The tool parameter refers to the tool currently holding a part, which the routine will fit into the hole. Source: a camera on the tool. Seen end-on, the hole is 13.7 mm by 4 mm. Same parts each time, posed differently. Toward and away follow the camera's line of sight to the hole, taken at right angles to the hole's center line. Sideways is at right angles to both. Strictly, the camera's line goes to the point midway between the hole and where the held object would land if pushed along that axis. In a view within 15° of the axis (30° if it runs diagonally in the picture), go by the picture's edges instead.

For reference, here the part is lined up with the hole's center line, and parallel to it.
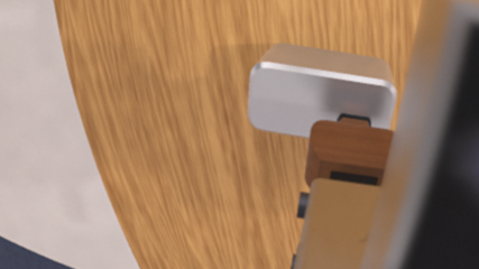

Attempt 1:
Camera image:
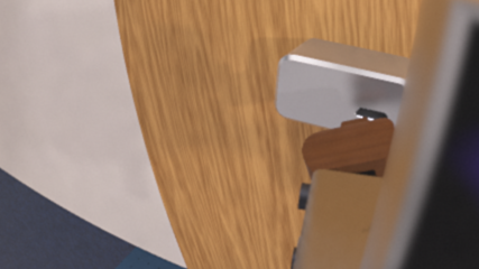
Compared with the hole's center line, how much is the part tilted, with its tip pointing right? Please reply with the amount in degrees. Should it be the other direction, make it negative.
-10

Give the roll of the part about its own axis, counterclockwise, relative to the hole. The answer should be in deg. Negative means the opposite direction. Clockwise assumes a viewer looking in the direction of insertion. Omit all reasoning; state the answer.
23

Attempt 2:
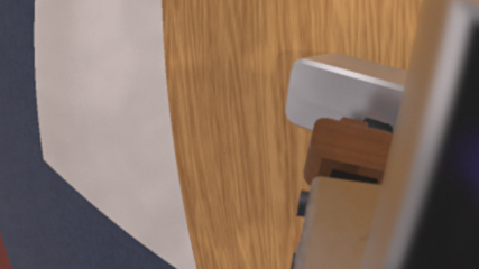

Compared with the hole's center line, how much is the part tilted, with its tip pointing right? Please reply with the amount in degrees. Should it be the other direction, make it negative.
-23

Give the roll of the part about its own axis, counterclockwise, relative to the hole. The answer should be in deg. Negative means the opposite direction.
-5

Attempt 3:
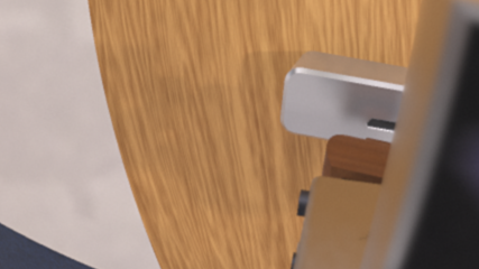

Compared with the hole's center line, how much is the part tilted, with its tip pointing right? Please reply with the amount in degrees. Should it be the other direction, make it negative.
6

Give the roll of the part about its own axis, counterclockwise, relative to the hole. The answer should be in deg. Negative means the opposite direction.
0

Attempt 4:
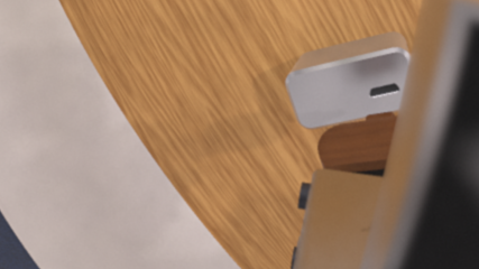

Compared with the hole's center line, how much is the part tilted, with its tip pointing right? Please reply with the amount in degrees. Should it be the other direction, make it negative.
6

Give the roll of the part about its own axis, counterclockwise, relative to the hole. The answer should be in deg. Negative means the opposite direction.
-1

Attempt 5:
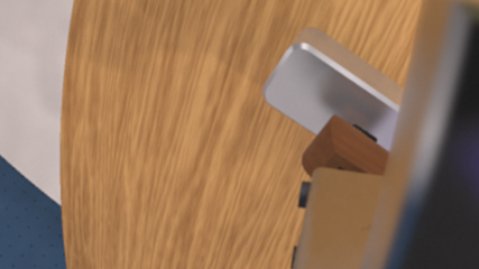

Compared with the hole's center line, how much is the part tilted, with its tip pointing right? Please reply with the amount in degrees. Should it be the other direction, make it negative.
0

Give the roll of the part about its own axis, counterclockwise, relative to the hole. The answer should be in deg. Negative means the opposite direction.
-1
